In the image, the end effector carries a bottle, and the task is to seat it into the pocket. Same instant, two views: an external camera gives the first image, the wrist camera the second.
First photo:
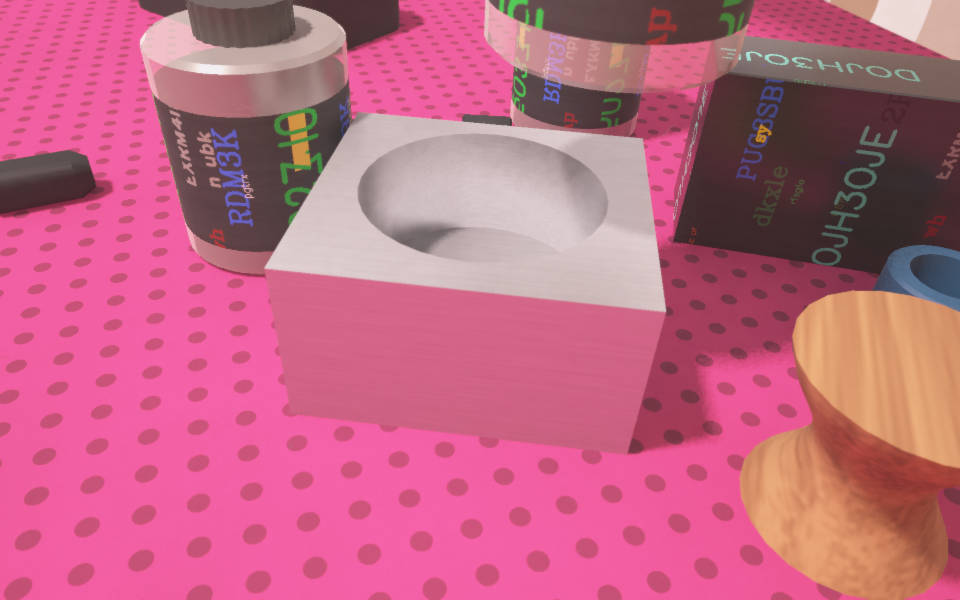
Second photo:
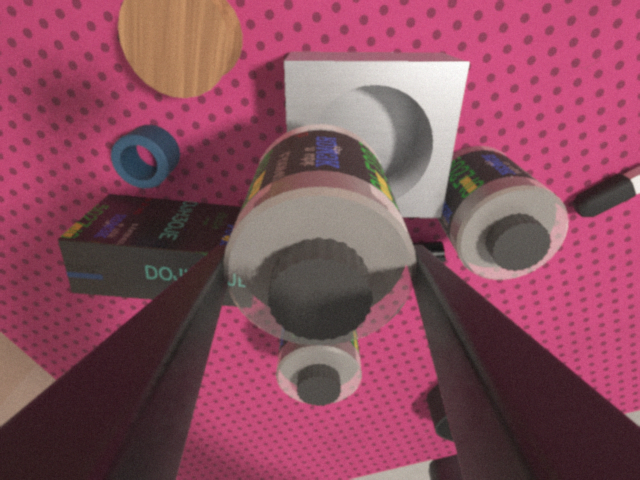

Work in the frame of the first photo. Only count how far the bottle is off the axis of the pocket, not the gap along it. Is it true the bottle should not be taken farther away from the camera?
Yes
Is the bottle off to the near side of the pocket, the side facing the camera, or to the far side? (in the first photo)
far
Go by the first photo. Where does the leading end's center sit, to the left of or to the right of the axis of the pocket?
Right
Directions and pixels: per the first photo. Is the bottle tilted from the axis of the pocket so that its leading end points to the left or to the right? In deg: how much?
0 degrees
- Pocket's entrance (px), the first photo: (483, 189)
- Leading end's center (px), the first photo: (608, 45)
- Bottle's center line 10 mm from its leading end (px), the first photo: (614, 6)
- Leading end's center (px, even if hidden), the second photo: (320, 188)
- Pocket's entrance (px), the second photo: (370, 150)
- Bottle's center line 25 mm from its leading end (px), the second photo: (320, 209)
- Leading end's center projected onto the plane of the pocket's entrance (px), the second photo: (320, 160)
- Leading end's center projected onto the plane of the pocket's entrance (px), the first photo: (585, 189)
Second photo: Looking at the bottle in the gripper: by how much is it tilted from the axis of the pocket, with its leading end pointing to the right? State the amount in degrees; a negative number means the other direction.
0
